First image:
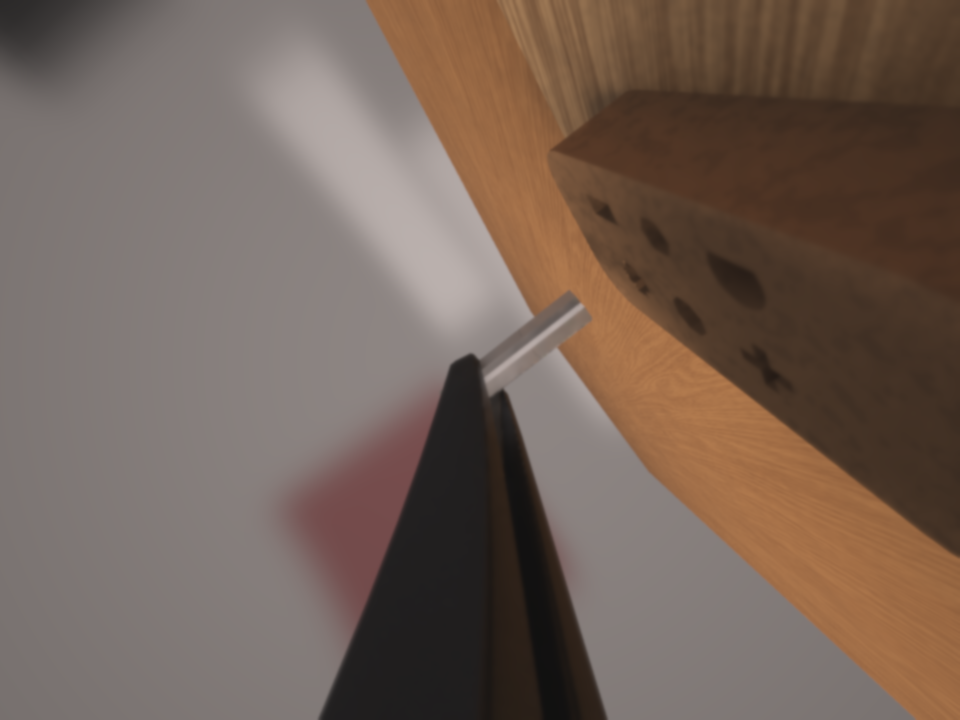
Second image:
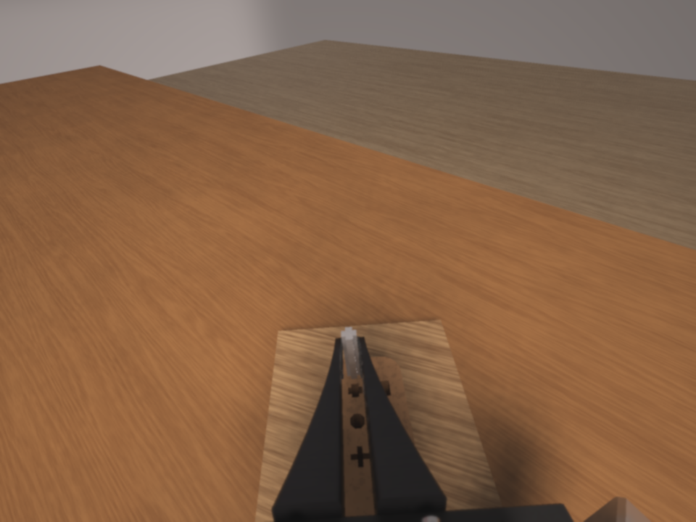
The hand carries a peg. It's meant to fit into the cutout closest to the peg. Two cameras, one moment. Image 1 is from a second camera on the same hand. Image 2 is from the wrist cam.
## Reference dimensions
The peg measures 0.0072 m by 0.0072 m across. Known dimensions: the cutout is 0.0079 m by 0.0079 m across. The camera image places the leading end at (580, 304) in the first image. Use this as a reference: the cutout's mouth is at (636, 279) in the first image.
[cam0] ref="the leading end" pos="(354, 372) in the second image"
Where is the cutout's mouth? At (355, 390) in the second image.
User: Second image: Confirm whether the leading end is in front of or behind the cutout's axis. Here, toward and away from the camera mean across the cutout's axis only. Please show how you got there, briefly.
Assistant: The second image: leading end at (354, 372), cutout at (355, 390)
The first image: leading end at (580, 304), cutout at (636, 279)
Let g be the gap along the axis, d the offset away from the second image's camera, and s the offset to the right in the second image
s ≈ -0.2 mm
In the second image it looks 8.8 mm out along the axis: 0.48 g + 0.88 d = 8.8
In the first image it looks 11.4 mm out along the axis: 0.97 g + 0.19 d - 0.14 s = 11.4
Solving: g = 10.9 mm, d = 4.0 mm
Final answer: Behind

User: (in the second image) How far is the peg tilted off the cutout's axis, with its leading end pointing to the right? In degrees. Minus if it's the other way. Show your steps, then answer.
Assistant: Leading end at (354, 372)
30 mm back along its center line: (349, 338)
If it were straight, that would be at (352, 338)
The difference has a component of 2.9 px to the left
At about 2.08 px/mm, that's 2.9 / 2.08 = 1.4 mm
Its tail end leans asin(1.4 / 30) = 3° that way, so its leading end points to the right
Final answer: 3
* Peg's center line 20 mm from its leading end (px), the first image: (503, 364)
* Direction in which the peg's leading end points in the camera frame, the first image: [0.78, -0.61, -0.14]
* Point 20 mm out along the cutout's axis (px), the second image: (354, 370)
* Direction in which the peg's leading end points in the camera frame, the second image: [0.09, 0.75, 0.65]
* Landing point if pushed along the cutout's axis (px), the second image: (354, 383)
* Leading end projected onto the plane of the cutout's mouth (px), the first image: (625, 272)
